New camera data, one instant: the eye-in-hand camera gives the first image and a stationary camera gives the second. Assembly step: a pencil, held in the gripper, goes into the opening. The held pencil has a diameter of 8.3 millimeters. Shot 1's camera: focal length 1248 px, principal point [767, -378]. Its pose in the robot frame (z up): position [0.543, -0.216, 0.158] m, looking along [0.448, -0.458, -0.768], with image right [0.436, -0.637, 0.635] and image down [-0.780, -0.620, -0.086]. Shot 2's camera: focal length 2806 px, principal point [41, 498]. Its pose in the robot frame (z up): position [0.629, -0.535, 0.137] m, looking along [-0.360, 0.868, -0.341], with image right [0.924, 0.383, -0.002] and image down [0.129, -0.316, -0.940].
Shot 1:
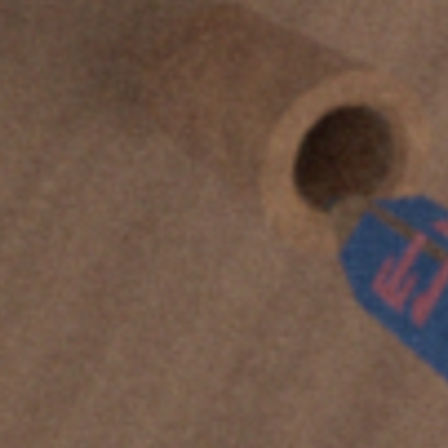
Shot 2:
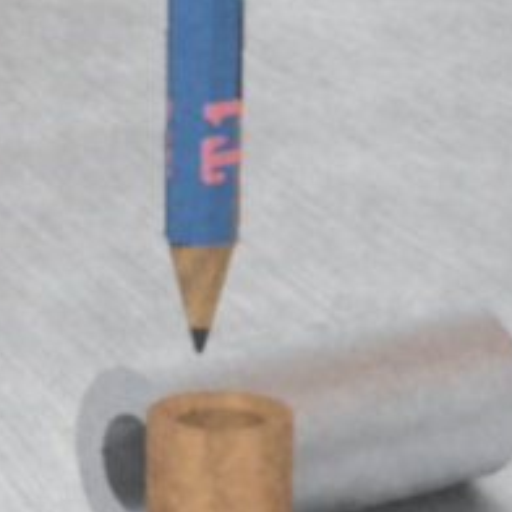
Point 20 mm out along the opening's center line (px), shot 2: [224, 225]
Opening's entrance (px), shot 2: [220, 412]
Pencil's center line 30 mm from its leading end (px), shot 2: [204, 67]
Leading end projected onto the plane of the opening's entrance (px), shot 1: [307, 186]
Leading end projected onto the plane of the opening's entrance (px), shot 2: [198, 403]
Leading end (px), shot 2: [199, 352]

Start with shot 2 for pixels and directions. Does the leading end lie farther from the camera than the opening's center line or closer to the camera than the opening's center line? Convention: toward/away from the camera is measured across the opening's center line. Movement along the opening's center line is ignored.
Farther

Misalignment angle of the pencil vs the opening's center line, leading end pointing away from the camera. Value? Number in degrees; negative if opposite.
0

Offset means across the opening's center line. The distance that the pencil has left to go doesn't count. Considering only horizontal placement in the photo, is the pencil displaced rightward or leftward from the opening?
It's displaced leftward.

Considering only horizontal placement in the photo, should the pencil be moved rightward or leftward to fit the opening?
It should be moved rightward.
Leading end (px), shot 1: [331, 203]
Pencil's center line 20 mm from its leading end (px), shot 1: [435, 280]
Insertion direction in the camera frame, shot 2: [0.00, 0.94, 0.34]
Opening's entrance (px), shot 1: [349, 160]
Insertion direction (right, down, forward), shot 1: [-0.64, 0.09, 0.77]

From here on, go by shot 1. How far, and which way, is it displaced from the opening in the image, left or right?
3.6 mm left

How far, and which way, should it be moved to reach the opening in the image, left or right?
3.6 mm right
